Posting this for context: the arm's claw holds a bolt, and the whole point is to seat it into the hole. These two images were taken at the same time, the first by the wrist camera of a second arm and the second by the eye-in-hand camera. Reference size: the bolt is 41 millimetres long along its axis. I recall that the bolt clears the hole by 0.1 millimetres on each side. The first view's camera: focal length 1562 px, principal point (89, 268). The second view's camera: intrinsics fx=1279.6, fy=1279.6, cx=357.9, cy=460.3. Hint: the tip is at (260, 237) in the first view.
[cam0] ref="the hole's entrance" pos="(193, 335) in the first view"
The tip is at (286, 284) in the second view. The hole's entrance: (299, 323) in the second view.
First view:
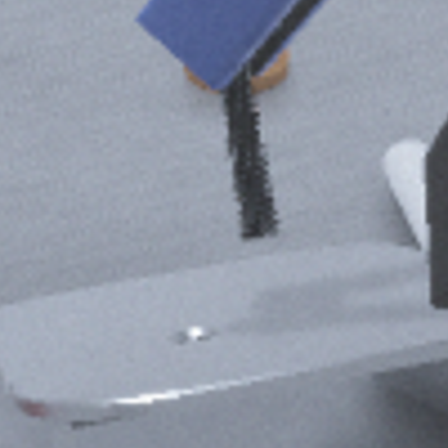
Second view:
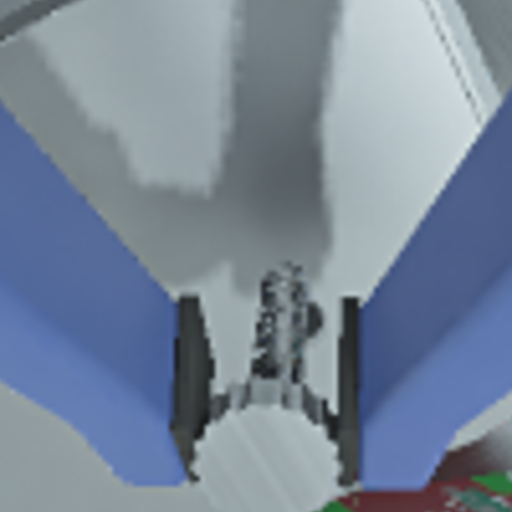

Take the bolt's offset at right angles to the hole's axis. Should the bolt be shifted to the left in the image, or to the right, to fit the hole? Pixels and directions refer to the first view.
It should be shifted to the left.
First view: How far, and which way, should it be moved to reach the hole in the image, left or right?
11.3 mm left
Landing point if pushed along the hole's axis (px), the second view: (290, 245)
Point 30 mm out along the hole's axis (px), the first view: (162, 126)
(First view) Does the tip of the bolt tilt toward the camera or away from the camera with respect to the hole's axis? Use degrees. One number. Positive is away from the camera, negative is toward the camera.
0
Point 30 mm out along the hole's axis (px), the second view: (289, 434)
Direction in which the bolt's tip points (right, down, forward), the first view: [0.17, 0.98, 0.13]
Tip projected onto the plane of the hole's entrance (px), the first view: (273, 326)
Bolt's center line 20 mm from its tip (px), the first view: (237, 95)
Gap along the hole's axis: 12.8 mm
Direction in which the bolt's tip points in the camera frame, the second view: [0.00, -0.54, 0.84]
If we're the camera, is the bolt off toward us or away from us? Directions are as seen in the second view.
toward us
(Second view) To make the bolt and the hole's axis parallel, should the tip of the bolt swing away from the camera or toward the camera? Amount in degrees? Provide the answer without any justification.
Away, 1°
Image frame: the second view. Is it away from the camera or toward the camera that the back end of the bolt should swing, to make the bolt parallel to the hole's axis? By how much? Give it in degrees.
Toward, 1°
